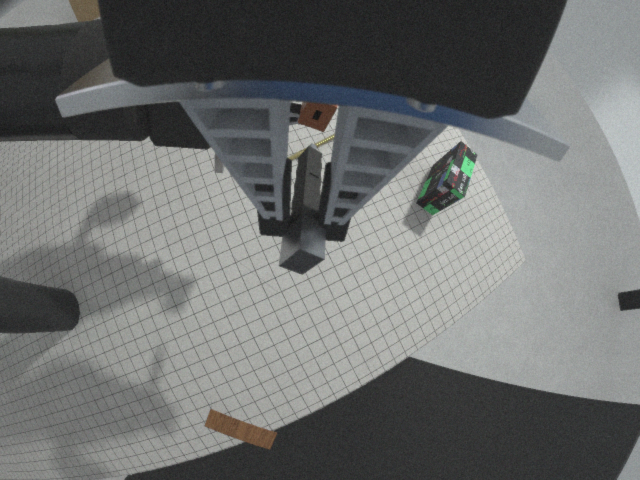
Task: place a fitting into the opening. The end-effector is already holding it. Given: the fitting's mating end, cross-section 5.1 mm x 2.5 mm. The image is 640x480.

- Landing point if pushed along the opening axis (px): [315, 115]

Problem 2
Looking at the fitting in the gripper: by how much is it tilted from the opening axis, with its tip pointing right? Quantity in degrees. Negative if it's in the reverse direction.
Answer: -1
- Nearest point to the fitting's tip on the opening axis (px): [312, 147]
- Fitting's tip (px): [310, 148]

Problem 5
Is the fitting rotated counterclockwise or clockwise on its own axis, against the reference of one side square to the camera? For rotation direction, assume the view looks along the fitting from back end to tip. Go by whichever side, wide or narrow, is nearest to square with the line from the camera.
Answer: Clockwise

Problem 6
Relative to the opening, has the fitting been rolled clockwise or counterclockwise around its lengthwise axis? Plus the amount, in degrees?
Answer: Hard to tell from this view: somewhere between 36° clockwise and 7° clockwise. I'd look again from closer, or from another side.

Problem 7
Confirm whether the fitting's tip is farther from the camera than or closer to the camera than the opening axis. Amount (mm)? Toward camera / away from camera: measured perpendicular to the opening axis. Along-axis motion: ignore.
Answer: Farther, 0.2 mm
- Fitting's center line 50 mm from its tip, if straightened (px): [297, 250]
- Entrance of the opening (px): [317, 115]

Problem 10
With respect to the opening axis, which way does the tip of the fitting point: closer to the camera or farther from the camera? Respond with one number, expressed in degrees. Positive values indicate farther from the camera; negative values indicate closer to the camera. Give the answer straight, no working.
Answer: +5

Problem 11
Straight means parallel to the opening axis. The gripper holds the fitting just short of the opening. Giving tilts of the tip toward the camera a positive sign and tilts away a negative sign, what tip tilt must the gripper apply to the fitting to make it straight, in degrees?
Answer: +5°
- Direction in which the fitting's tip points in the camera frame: [0.03, -0.81, 0.59]
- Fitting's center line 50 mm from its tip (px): [302, 243]
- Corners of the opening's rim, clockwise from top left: [316, 109], [322, 111], [317, 120], [311, 118]

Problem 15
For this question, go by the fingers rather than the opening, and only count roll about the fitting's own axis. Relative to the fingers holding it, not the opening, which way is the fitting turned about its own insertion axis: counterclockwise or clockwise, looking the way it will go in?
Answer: Clockwise
